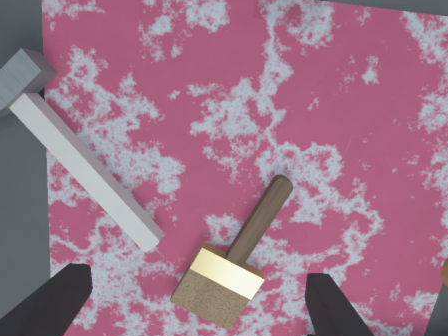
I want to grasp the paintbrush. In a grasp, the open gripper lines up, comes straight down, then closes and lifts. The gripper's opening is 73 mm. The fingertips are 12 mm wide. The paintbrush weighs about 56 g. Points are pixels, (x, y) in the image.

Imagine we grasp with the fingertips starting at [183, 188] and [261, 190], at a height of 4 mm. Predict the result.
A finger hits the paintbrush on the way in.
